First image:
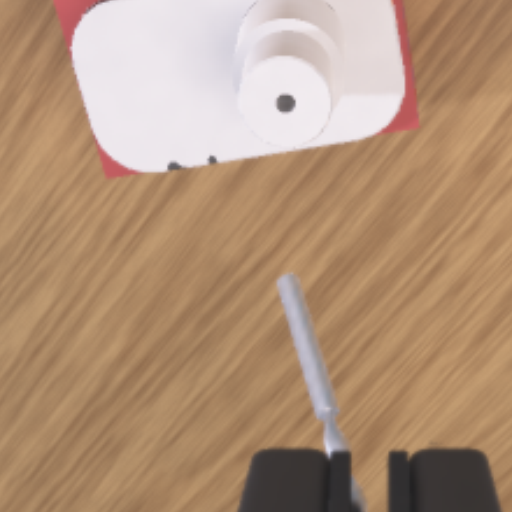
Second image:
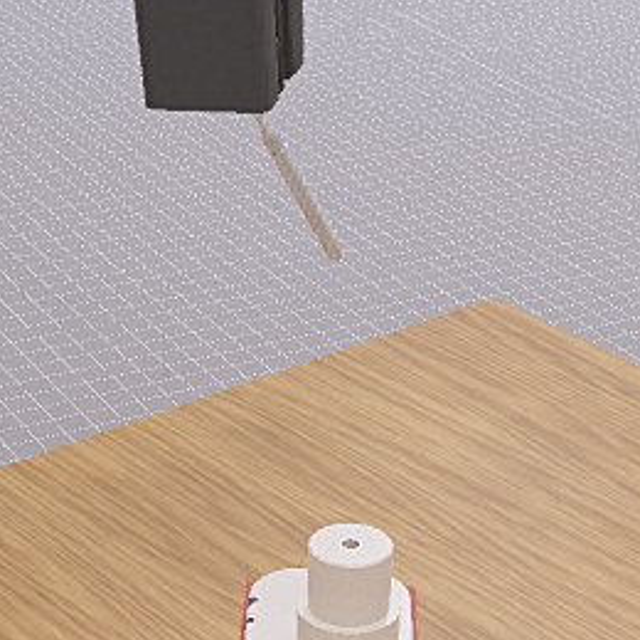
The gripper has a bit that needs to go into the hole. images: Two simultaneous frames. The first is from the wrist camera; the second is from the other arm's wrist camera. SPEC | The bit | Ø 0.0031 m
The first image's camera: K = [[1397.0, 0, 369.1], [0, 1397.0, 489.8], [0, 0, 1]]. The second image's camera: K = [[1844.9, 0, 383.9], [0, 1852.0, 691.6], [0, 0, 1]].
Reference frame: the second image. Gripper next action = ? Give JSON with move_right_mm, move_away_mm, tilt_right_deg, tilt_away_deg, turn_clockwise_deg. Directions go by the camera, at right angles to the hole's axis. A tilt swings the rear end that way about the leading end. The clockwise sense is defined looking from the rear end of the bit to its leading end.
{"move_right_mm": 3.7, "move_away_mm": 1.9, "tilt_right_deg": 27, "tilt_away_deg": 12, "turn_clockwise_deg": 0}
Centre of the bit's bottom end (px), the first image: (287, 279)
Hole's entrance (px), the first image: (285, 103)
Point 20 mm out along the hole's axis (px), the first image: (280, 150)
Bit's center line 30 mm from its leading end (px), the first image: (344, 467)
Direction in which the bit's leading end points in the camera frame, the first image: [-0.26, -0.85, 0.45]
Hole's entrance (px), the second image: (350, 543)
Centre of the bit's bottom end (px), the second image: (338, 256)
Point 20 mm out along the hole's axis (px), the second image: (354, 447)
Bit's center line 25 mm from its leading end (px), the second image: (268, 133)
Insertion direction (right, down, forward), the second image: [-0.04, 0.82, 0.58]
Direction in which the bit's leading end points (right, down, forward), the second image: [0.42, 0.62, 0.66]
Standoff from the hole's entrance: 56.4 mm
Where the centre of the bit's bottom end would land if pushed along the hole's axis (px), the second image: (330, 548)
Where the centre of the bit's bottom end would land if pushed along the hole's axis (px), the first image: (301, 123)
